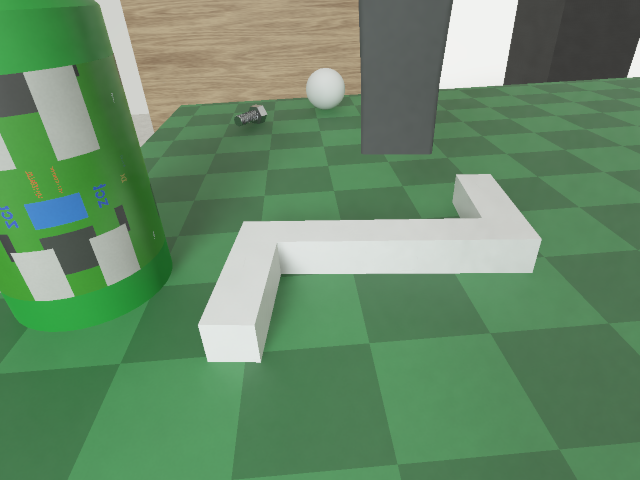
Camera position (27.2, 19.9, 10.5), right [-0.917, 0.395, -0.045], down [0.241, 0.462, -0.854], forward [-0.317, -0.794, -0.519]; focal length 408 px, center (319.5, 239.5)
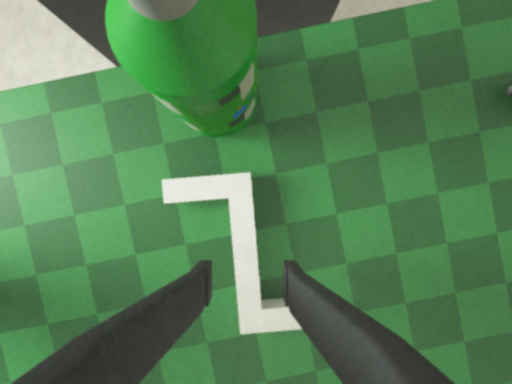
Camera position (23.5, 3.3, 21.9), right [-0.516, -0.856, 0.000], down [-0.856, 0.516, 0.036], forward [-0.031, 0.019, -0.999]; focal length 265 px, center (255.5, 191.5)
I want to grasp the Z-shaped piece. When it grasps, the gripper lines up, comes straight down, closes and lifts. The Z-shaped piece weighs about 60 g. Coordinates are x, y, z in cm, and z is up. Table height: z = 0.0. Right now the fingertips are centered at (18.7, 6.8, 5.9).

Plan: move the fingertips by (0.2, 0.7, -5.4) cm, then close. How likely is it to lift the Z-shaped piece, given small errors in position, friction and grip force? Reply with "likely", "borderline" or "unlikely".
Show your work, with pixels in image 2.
Open fingertips: (214, 256) and (267, 256)
Their height above the table: 0.6 cm
Way in: clear.
The fingers overlap it by 1.1 cm from their tips.
Width at the pads: 1.8 cm
Once gripped, the pads press on it head-on.
Weight: about 60 g
Center of mass: (245, 251), 0.5 cm horizontally from the middle of where it's gripped
The pads can hold that.
Answer: likely

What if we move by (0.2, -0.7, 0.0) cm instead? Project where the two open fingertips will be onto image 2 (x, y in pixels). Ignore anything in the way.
(220, 268) and (291, 269)

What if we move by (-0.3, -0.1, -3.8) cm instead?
(223, 263) and (280, 263)

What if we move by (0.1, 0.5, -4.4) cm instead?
(215, 259) and (270, 259)

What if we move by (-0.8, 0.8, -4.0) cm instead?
(217, 273) and (274, 273)
